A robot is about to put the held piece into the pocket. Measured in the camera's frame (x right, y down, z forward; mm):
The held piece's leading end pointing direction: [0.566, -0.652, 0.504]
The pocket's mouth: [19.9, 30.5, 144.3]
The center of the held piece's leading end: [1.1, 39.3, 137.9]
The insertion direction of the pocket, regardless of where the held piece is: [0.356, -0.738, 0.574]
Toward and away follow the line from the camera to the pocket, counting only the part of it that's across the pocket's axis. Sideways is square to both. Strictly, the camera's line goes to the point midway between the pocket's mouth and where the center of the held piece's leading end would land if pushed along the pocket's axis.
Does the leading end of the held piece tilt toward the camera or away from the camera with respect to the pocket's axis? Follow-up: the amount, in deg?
toward, 1°
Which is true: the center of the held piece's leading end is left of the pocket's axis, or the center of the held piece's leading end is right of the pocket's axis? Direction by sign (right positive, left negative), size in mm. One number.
-13.6
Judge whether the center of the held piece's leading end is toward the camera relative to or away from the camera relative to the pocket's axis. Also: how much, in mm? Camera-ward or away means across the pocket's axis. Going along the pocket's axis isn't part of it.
away, 1.5 mm
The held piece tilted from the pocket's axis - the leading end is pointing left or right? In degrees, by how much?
right, 14°
